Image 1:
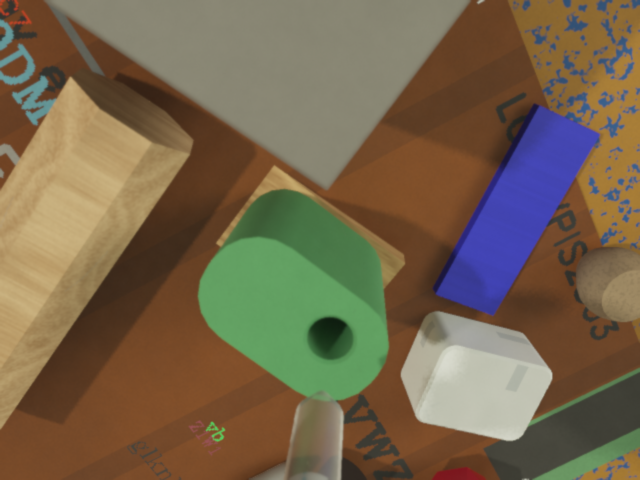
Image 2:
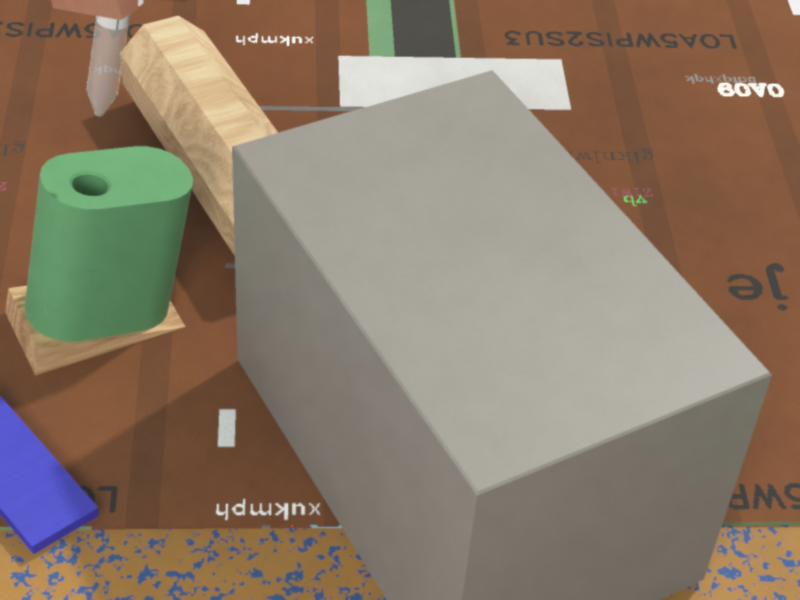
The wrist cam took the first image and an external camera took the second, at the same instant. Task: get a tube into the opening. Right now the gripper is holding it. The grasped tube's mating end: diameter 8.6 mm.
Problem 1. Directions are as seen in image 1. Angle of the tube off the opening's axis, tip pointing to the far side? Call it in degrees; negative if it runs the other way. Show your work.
If it were straight, the tube would be seen about 29° from end-on
It's seen about 29° from end-on
Its tail end leans 29 - 29 = 0°
Final answer: 0
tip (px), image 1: [321, 395]
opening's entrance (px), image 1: [330, 340]
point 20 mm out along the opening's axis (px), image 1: [325, 382]
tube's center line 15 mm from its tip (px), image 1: [316, 439]
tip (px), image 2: [99, 114]
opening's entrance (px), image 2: [90, 183]
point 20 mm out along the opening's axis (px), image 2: [98, 127]
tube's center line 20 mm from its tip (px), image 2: [107, 54]
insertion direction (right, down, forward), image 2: [-0.24, 0.75, 0.62]
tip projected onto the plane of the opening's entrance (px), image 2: [89, 181]
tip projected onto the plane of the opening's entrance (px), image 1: [327, 342]
